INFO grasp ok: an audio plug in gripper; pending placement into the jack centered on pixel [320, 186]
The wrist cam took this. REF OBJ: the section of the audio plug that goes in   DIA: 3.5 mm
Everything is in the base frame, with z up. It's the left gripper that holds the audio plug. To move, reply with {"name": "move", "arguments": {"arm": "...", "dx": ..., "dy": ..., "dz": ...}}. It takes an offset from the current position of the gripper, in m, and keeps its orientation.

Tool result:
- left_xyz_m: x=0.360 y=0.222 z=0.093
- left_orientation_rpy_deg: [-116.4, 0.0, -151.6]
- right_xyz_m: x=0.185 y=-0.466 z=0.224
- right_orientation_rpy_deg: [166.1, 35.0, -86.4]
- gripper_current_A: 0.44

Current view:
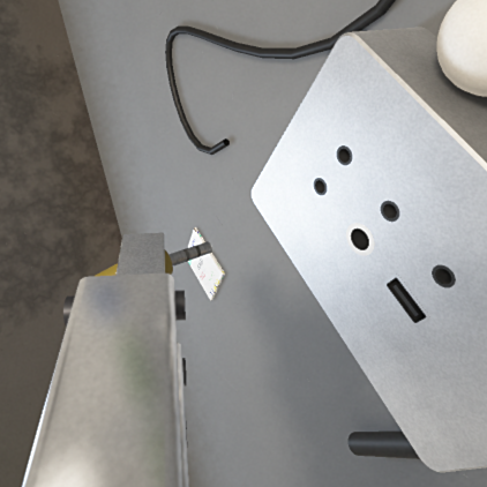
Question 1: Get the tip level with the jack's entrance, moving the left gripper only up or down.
{"name": "move", "arguments": {"arm": "left", "dx": 0.000, "dy": 0.000, "dz": -0.042}}
